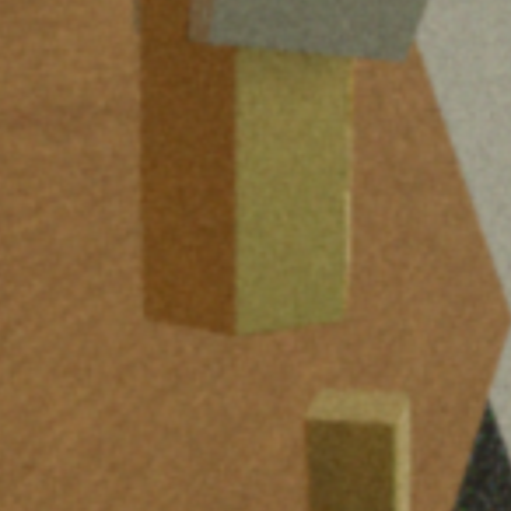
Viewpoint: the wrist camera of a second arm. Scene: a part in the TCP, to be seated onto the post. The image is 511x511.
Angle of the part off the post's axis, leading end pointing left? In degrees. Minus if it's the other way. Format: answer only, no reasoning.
1

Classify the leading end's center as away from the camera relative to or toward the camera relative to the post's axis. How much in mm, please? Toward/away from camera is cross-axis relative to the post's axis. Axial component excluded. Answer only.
3.2 mm toward

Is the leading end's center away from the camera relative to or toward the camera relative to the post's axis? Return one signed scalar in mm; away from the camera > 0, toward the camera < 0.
-3.2

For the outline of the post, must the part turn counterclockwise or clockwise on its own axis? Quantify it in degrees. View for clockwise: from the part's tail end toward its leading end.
9° clockwise

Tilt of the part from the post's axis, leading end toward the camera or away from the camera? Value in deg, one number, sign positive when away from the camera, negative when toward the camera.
1
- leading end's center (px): (249, 307)
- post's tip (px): (358, 405)
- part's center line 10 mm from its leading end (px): (249, 148)
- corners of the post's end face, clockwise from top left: (321, 388), (411, 393), (397, 423), (301, 418)
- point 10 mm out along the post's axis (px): (357, 259)
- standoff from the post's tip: 7.7 mm
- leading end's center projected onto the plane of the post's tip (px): (253, 423)
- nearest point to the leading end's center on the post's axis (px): (357, 293)
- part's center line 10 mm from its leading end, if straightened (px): (246, 148)
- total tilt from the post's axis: 1°
